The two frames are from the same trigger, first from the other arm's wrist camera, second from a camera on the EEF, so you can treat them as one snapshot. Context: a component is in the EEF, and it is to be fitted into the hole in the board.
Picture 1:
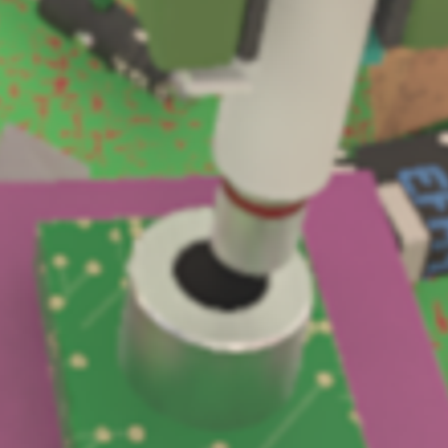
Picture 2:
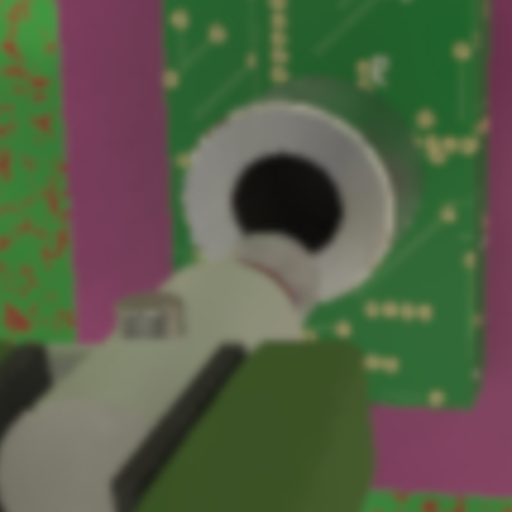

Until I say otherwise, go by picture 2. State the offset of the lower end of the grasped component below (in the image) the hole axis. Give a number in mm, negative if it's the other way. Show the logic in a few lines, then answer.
Tip at [271, 279], hole at [287, 206]
Gap along the axis ≈ 11.0 mm
Pushed straight in, it lands at [302, 249]
Its miss has a component of 42.5 px down in the image
Scale that way ≈ 8.66 px/mm
Offset = 42.5 / 8.66 = 4.9 mm
Answer: +4.9
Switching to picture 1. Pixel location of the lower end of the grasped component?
[252, 242]
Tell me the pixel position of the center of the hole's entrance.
[221, 274]
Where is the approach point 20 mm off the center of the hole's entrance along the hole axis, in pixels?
[239, 161]
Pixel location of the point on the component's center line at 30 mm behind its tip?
[293, 62]
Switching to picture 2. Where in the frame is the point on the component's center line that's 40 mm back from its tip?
[130, 439]
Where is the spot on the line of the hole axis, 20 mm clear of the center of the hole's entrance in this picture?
[225, 260]
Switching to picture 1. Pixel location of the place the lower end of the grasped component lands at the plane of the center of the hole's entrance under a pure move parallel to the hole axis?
[241, 303]
